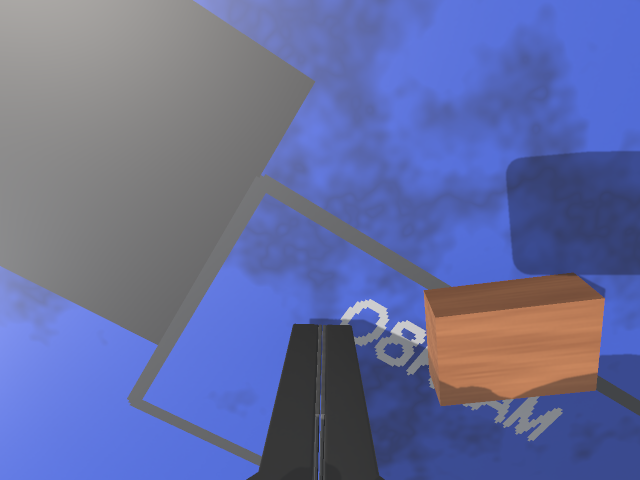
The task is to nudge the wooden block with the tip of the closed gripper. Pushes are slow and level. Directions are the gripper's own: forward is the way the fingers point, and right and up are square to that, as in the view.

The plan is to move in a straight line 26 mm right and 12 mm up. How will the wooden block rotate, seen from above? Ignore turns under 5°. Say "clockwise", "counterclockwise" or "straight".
clockwise

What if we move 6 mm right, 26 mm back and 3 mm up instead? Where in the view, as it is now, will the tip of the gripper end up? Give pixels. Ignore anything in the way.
(356, 441)

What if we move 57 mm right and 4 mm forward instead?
(563, 359)
